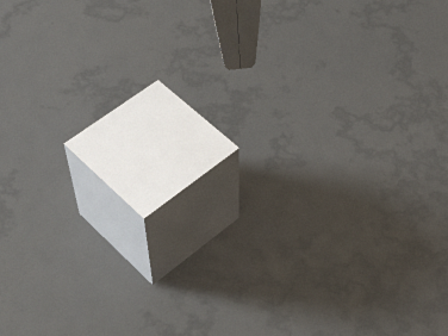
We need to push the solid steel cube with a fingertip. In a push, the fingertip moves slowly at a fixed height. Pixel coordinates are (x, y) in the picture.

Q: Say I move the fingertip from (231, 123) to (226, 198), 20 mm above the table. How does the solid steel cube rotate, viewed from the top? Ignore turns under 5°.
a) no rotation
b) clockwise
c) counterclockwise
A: b
